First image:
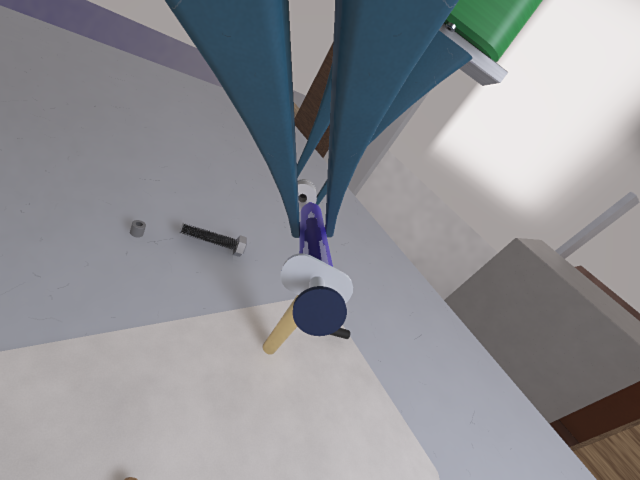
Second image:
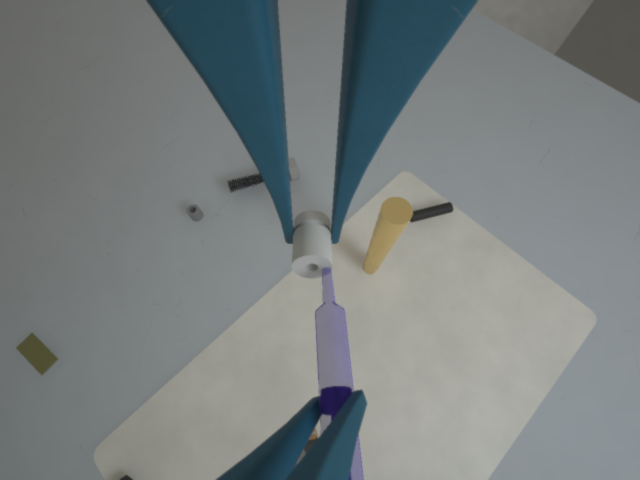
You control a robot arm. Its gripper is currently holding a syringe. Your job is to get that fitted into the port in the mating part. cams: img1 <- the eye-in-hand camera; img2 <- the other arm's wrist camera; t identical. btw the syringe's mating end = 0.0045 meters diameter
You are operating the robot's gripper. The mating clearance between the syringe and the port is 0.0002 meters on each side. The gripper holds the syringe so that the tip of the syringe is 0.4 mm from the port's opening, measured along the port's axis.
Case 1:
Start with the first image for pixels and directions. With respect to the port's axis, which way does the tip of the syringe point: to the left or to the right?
Left
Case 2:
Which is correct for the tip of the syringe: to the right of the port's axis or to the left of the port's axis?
Right
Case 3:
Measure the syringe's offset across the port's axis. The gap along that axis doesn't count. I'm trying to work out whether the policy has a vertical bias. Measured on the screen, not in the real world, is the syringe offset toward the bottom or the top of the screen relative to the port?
Bottom
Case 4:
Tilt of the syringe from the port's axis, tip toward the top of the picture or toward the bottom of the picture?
Up
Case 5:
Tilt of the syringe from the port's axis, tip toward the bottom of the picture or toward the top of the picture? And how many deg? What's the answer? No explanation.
2 degrees up
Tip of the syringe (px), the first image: (310,205)
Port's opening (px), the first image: (302,198)
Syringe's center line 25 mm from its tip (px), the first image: (311,217)
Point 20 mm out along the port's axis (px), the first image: (301,205)
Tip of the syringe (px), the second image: (326,269)
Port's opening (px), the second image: (312,267)
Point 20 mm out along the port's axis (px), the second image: (311,316)
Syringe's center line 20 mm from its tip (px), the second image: (330,319)
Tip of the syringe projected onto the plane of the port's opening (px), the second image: (326,268)
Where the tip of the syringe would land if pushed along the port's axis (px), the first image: (310,204)
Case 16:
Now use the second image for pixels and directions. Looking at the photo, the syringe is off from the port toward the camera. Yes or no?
No
